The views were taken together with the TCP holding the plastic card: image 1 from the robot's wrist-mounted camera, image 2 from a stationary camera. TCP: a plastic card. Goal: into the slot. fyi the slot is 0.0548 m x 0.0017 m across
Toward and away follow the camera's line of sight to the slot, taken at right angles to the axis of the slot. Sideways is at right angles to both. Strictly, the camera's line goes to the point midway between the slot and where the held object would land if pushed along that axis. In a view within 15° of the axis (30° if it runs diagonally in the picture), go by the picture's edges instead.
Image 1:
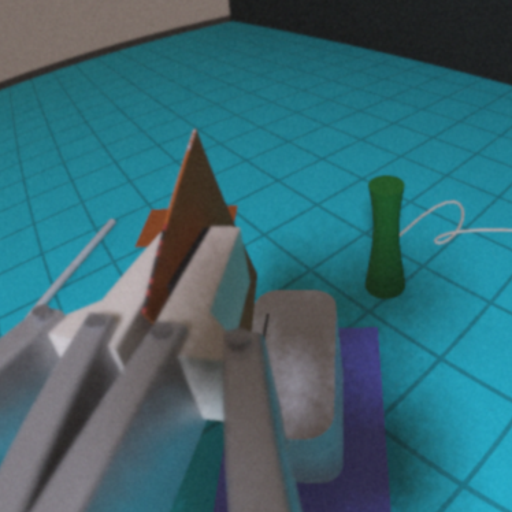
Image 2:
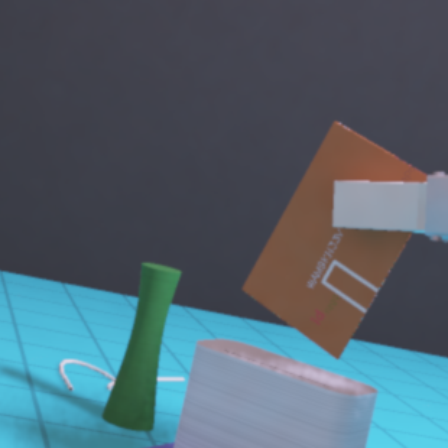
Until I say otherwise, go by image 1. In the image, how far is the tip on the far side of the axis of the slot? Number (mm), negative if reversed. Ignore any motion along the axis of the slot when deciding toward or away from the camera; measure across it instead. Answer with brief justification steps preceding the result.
Image 1: tip at (250, 333), slot at (260, 360)
Image 2: tip at (288, 323), slot at (278, 369)
Let g be the gap along the axis, d the offset away from image 1's camera, and s the offset to the right in image 1
s ≈ 0.1 mm
In image 1 it looks 11.6 mm out along the axis: 0.58 g + 0.81 d = 11.6
In image 2 it looks 19.7 mm out along the axis: 0.98 g + 0.01 d + 0.18 s = 19.7
Solving: g = 20.1 mm, d = -0.1 mm
=> -0.1
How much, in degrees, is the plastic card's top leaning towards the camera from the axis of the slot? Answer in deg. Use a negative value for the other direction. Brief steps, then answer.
Tip at (250, 333)
50 mm back along its center line: (212, 277)
If it were straight, that would be at (222, 239)
The difference has a component of 29.3 px nearer to the camera
At about 2.06 px/mm, that's 29.3 / 2.06 = 14.2 mm
Its top leans asin(14.2 / 50) = 16° that way, so its tip points further from the camera
=> 16
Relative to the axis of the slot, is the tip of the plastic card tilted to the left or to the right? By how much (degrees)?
Right, 7 deg
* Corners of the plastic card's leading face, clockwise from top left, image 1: (255, 277), (257, 277), (247, 394), (244, 394)
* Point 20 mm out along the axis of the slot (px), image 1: (250, 333)
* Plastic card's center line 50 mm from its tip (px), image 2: (344, 224)
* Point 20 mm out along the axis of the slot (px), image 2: (288, 323)
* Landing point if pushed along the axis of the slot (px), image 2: (278, 369)
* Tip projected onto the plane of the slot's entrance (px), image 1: (260, 360)
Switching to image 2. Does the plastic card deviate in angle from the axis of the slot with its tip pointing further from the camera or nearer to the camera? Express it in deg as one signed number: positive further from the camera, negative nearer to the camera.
8
